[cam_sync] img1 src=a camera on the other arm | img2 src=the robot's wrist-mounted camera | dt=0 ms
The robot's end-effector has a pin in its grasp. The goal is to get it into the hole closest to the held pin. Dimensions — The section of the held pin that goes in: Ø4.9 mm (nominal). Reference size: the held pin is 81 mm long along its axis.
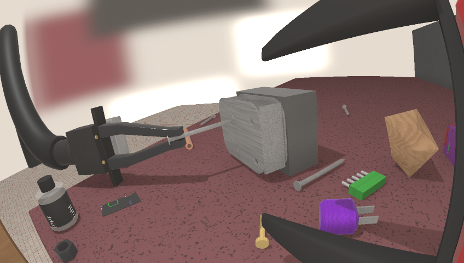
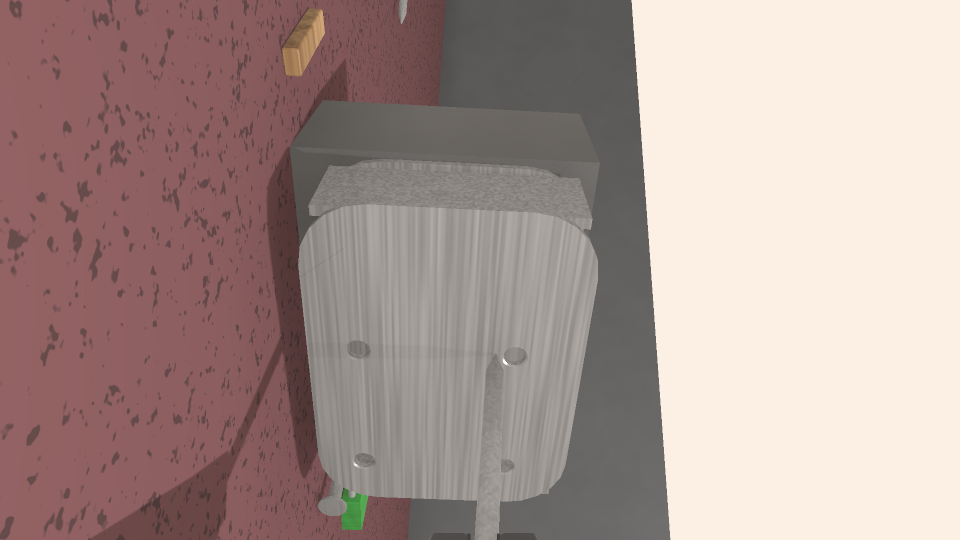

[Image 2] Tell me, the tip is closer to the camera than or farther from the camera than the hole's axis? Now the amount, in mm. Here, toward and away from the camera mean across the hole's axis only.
1 mm closer
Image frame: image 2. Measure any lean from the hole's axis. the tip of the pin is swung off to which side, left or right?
right
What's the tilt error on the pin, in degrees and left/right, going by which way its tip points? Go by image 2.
3° right
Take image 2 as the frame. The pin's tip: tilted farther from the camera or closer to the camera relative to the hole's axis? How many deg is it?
0°
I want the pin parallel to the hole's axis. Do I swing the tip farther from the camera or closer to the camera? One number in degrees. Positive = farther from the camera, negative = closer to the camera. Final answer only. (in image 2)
0
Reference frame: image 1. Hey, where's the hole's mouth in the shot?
(233, 115)
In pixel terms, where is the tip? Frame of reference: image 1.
(233, 120)
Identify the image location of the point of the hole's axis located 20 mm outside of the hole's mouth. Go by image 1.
(217, 119)
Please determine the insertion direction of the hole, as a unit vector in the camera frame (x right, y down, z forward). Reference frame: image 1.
[0.90, -0.25, 0.36]
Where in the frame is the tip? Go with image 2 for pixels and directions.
(495, 354)
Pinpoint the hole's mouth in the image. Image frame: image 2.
(515, 357)
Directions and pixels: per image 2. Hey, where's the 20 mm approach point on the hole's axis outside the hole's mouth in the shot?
(518, 406)
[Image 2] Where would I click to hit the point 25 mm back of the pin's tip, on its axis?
(492, 417)
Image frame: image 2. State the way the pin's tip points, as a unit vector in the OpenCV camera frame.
[0.05, -0.52, 0.86]
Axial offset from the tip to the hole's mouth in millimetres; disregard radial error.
0 mm
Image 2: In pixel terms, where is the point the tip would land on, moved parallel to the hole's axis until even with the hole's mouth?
(495, 354)
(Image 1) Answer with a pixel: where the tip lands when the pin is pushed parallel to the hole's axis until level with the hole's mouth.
(233, 119)
